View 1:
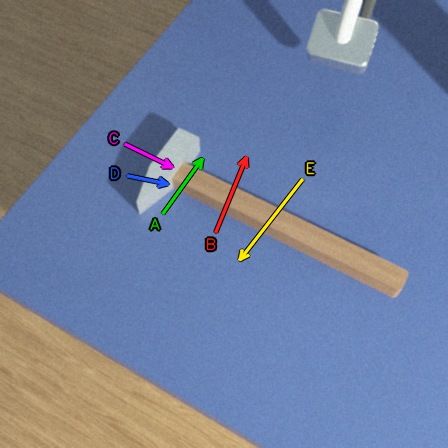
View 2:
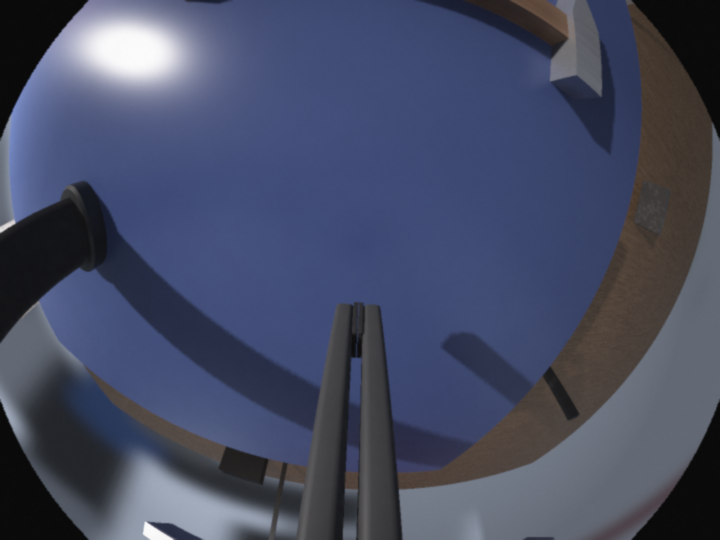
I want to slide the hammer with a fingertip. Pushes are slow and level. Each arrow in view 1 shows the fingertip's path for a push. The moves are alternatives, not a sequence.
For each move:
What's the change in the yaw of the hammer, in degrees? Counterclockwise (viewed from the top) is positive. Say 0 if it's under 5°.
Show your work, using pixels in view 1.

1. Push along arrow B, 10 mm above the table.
Center of mass: (185, 174)
Path: (216, 231) to (246, 158)
Looking along the push, its line passes 51 mm right of the center of mass.
Pushing on the right turns it counterclockwise.
Answer: 54

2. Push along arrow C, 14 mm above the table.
Center of mass: (185, 174)
Path: (125, 144) to (171, 166)
The line of the push goes through the center of mass.
That leaves almost no lever to turn it.
Answer: 0
